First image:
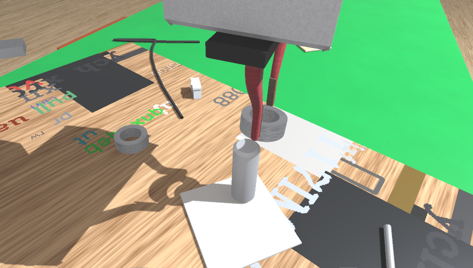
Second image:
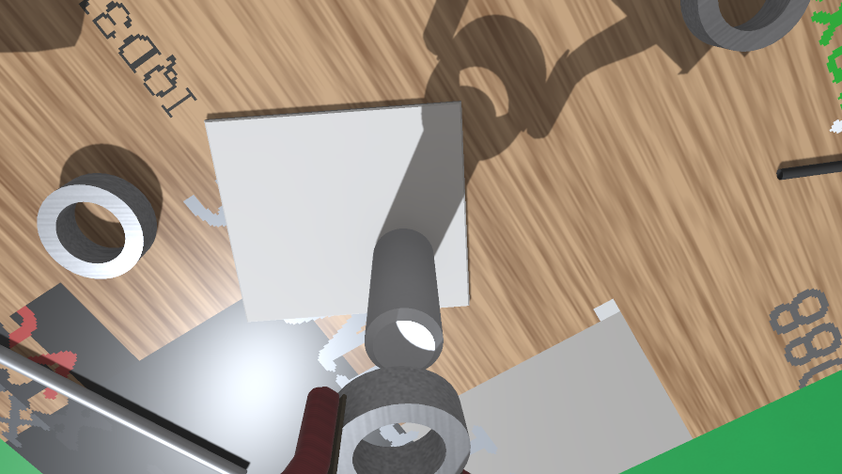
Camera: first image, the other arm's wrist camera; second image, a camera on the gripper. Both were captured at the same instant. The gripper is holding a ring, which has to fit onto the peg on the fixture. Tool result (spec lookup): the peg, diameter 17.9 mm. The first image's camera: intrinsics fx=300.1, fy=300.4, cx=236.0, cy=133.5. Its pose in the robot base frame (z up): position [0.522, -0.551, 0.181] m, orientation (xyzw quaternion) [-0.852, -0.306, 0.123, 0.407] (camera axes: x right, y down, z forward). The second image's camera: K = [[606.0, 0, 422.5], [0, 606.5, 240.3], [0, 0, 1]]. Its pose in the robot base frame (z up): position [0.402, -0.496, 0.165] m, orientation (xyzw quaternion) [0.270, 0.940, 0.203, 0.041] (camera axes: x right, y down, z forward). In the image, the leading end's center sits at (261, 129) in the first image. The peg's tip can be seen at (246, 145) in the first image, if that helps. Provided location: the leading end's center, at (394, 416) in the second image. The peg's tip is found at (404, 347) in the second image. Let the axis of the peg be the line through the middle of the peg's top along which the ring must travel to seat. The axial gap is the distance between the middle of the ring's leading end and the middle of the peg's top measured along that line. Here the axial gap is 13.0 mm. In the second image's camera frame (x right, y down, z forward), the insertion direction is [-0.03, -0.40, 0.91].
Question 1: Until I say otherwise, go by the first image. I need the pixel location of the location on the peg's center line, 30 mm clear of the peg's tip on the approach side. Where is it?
(250, 107)
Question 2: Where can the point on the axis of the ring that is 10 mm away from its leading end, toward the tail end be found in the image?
(264, 115)
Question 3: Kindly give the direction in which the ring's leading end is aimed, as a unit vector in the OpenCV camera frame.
[-0.11, 0.84, 0.53]
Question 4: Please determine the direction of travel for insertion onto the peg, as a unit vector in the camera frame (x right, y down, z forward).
[-0.04, 0.77, 0.64]
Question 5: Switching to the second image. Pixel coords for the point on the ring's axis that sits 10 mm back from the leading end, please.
(399, 454)
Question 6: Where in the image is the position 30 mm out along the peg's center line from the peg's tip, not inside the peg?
(404, 443)
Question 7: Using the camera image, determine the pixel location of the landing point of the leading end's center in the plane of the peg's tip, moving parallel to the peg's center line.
(395, 378)
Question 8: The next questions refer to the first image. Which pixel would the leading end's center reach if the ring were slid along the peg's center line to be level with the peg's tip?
(260, 145)
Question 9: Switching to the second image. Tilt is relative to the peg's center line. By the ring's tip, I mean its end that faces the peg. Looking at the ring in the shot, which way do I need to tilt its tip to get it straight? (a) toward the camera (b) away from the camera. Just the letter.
b
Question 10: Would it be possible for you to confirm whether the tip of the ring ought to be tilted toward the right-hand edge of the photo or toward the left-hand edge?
It ought to be tilted toward the right-hand edge.
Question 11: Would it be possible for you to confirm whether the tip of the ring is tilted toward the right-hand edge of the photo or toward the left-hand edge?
It is tilted toward the left-hand edge.
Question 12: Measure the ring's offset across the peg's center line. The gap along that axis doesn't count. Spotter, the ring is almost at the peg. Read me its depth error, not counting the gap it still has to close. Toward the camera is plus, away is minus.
-8 mm
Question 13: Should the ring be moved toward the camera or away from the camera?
toward the camera
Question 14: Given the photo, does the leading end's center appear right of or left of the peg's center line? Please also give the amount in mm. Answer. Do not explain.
2 mm left
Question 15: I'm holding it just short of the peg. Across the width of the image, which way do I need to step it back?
To the right.
